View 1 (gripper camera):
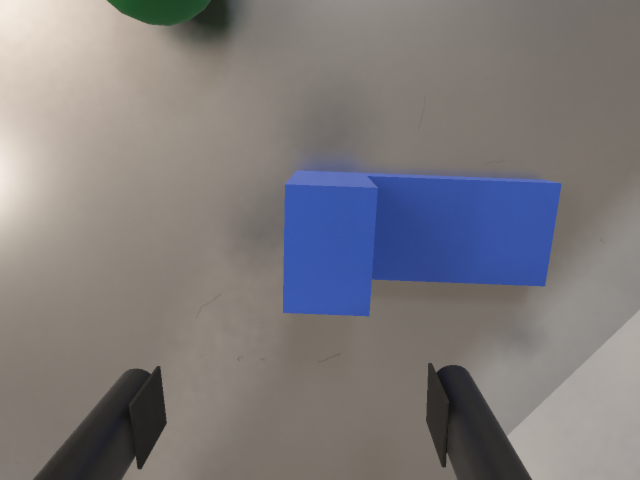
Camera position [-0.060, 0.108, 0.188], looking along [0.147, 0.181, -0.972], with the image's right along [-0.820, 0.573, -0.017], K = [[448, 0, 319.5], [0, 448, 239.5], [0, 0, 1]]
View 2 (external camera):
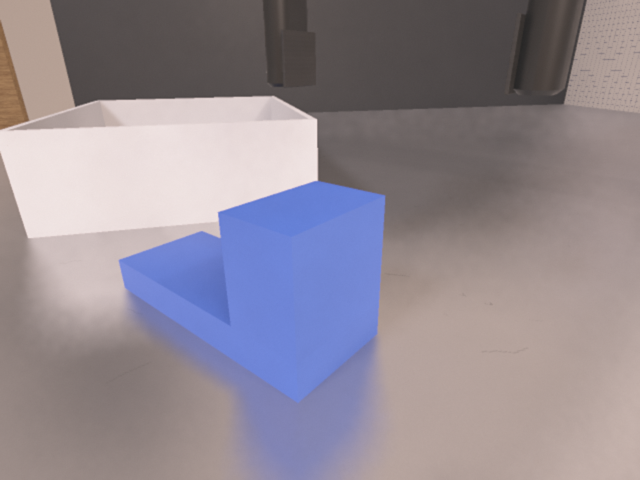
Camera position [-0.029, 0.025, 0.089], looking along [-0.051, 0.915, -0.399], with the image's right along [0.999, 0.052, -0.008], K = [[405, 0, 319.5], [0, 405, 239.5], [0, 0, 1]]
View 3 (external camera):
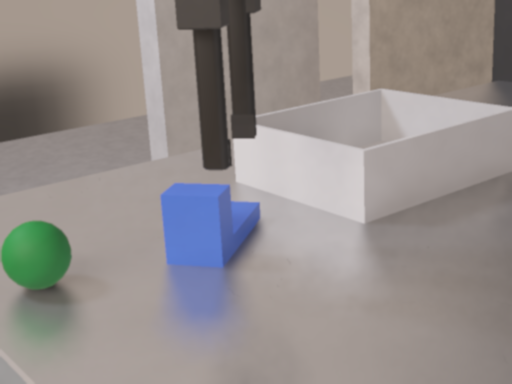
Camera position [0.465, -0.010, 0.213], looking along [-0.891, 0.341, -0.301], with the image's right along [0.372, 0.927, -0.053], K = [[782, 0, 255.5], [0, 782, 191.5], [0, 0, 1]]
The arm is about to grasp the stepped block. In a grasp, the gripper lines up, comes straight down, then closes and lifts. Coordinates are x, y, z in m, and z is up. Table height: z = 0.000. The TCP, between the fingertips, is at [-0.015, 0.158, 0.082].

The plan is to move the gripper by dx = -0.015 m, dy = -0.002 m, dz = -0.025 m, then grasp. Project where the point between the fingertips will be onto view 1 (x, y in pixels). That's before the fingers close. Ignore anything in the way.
[336, 320]

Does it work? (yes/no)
no

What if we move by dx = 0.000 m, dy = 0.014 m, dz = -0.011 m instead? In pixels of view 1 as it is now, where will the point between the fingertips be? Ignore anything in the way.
[325, 408]

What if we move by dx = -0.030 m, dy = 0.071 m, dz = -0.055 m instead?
[468, 409]
